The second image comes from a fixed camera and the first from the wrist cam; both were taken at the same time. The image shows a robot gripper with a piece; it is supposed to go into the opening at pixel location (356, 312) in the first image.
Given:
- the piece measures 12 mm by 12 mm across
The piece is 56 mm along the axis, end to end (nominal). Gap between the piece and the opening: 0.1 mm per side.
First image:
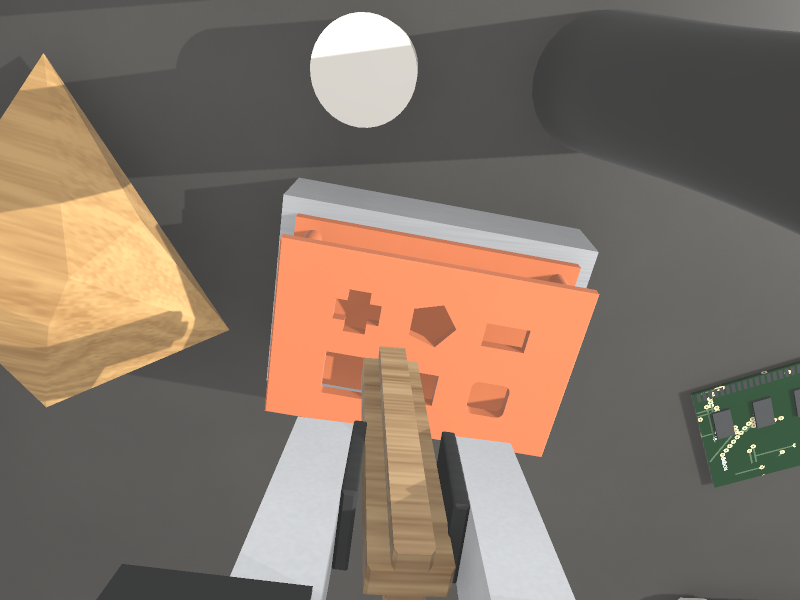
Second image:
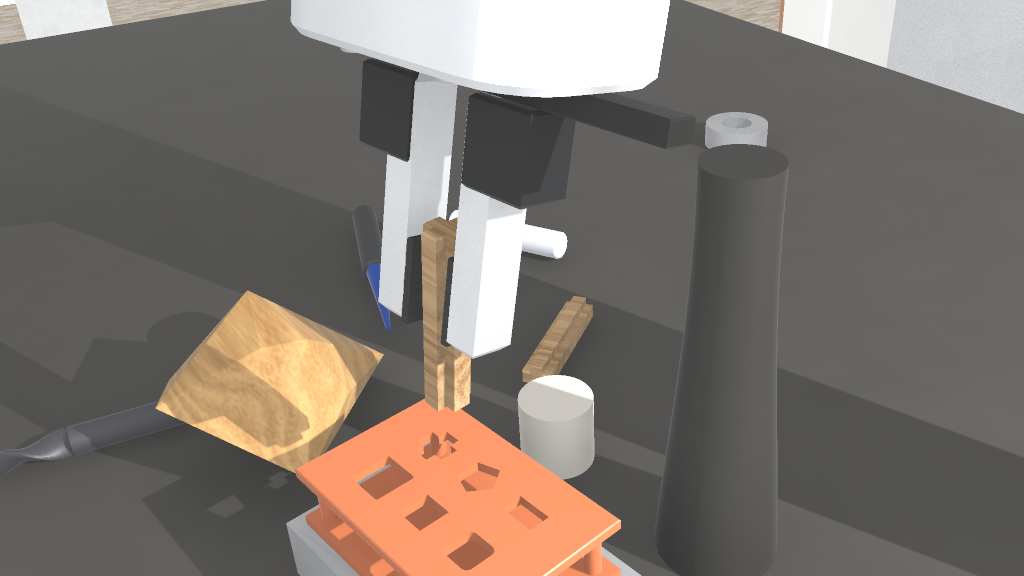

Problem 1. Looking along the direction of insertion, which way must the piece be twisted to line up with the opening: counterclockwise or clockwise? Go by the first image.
clockwise
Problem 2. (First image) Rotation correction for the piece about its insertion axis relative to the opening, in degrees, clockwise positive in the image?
+3
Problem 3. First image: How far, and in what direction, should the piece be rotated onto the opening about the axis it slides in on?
3 degrees clockwise
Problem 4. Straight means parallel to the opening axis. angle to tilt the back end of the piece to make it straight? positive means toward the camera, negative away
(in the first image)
-2°
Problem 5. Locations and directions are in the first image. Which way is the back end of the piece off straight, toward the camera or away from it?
Toward the camera, by 2°.
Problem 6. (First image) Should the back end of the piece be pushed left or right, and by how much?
Left, 6°
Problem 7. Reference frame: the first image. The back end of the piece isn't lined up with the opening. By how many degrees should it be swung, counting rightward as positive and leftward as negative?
-6°
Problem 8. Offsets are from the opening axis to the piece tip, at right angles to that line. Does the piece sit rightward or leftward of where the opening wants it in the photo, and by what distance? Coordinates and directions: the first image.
Rightward, 10.1 mm
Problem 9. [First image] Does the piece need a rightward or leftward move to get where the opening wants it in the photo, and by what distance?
Leftward, 10.1 mm
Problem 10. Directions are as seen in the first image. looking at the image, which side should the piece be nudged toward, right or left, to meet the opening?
left
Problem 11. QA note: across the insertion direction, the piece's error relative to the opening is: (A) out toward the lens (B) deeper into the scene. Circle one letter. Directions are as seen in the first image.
B
